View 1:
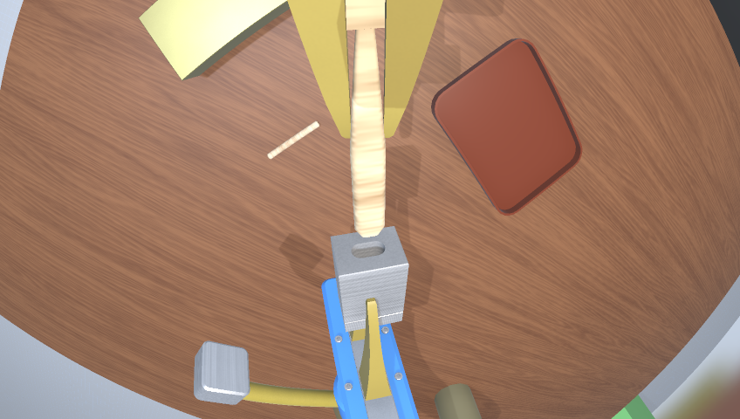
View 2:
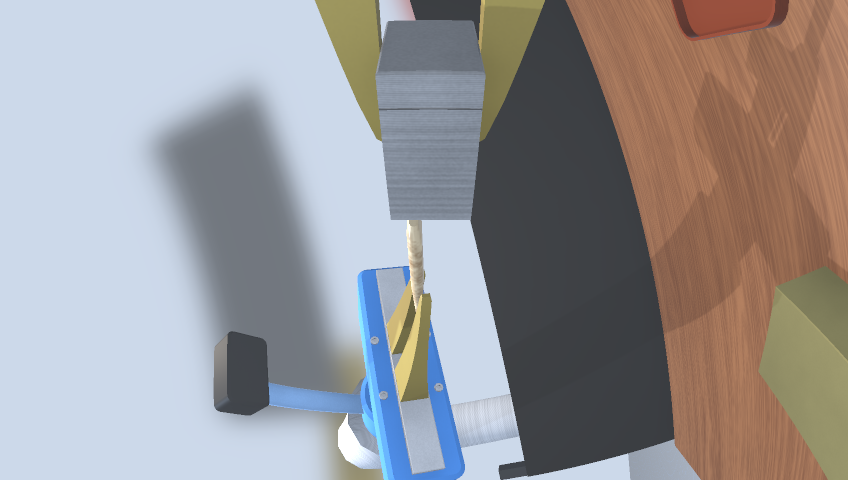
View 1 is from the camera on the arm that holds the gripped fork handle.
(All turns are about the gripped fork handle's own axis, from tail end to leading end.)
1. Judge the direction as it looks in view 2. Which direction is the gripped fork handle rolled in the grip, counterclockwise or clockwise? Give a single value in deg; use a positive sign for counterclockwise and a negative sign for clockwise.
-12
